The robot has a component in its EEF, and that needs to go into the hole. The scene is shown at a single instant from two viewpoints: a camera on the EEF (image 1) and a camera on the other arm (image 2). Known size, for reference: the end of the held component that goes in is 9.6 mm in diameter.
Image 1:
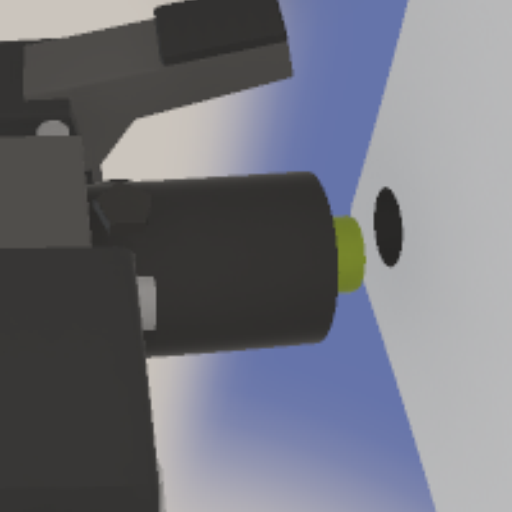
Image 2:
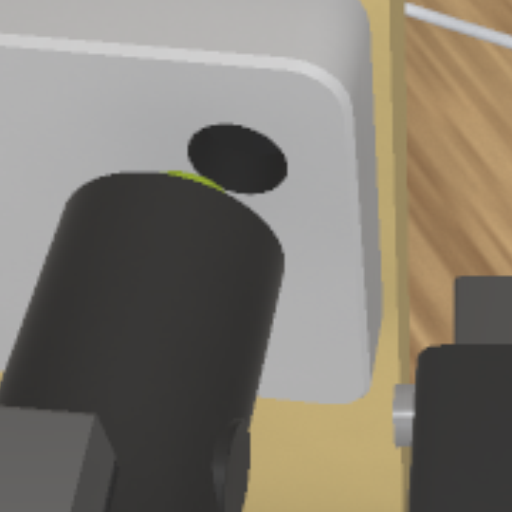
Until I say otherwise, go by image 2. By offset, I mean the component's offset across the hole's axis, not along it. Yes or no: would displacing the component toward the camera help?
Yes
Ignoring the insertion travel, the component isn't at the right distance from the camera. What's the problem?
It's too far from the camera.
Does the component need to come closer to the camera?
Yes.
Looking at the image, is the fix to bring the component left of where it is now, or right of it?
The fix is to bring it right.
